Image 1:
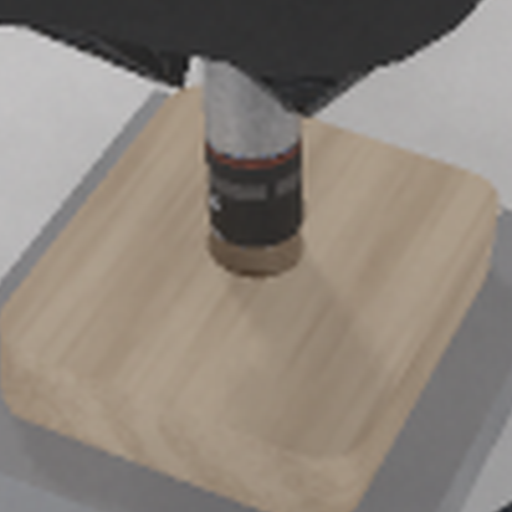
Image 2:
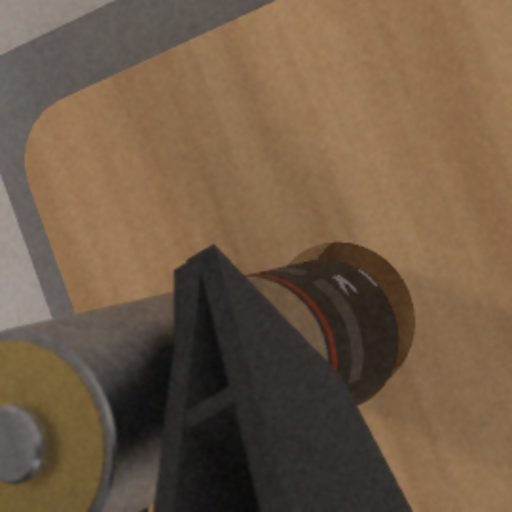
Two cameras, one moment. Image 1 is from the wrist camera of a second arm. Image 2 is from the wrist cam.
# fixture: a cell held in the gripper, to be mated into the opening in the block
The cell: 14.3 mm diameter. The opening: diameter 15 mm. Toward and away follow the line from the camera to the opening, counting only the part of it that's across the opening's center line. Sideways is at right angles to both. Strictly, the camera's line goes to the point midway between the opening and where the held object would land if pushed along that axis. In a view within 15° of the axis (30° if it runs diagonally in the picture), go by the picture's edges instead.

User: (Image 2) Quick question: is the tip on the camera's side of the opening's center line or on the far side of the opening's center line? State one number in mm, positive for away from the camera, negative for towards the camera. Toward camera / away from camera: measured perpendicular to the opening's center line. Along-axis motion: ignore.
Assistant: 0.0

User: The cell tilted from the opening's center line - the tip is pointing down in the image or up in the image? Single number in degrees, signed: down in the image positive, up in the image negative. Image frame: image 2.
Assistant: 4

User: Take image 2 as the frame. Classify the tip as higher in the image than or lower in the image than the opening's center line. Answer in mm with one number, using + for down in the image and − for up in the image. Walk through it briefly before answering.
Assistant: Tip at [329, 333], opening at [340, 317]
Gap along the axis ≈ 5.5 mm
Pushed straight in, it lands at [345, 325]
Its miss has a component of 8.5 px down in the image
Scale that way ≈ 10.3 px/mm
Offset = 8.5 / 10.3 = 0.8 mm
=> 0.8

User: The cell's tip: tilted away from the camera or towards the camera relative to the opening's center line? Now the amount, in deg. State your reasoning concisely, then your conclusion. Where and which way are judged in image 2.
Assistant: Tip at [329, 333]
50 mm back along its center line: [18, 441]
If it were straight, that would be at [107, 461]
The difference has a component of 74.0 px away from the camera
At about 14.04 px/mm, that's 74.0 / 14.04 = 5.3 mm
Its rear end leans asin(5.3 / 50) = 6° that way, so its tip points towards the camera
=> towards, 6 degrees
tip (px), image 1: [256, 221]
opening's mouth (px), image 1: [255, 244]
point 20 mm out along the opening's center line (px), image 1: [263, 144]
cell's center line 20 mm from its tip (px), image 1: [252, 110]
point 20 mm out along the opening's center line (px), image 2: [277, 352]
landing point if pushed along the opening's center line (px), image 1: [254, 247]

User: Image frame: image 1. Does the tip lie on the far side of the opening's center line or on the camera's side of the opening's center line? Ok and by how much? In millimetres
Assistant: camera's side, 0.8 mm

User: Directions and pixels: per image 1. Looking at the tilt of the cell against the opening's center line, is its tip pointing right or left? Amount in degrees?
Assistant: right, 5 degrees

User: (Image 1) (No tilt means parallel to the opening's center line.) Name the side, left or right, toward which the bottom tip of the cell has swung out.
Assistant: right
